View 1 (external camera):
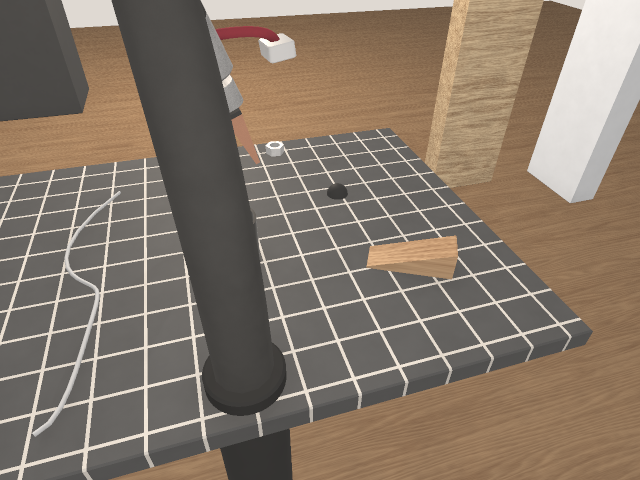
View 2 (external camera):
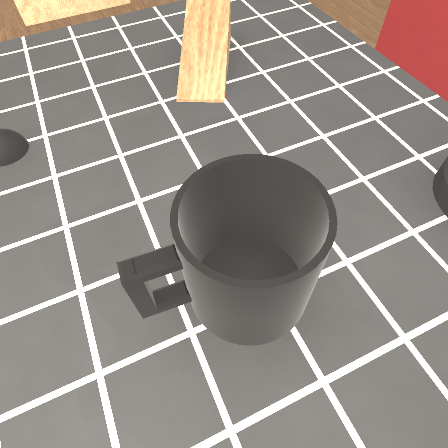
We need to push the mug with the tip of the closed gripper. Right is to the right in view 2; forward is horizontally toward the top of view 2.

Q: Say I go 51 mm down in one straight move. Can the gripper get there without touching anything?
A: Yes.
